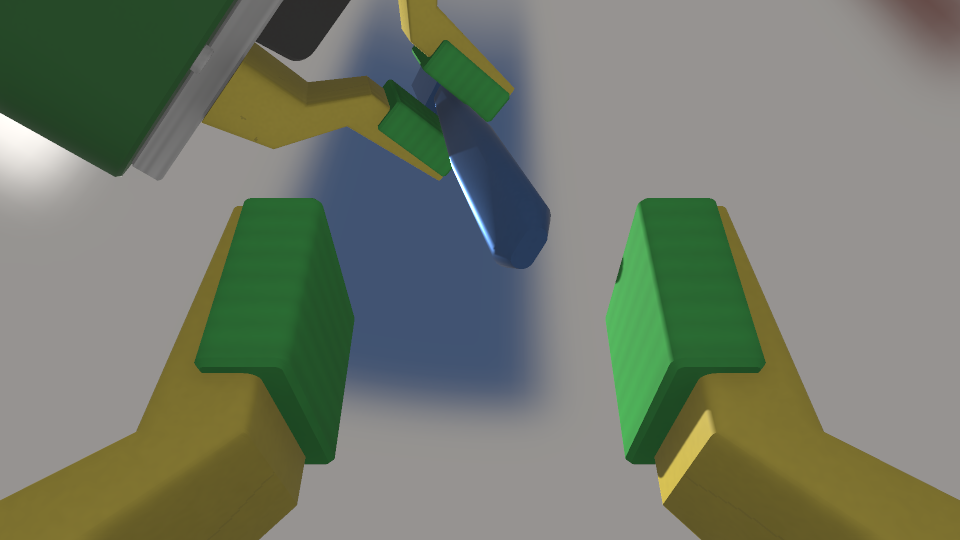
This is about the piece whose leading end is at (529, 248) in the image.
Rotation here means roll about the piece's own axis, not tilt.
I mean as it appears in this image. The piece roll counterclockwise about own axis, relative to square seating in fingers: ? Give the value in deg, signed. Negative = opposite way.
11
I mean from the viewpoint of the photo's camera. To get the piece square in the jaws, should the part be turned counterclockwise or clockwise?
clockwise
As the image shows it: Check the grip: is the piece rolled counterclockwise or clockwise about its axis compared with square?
counterclockwise
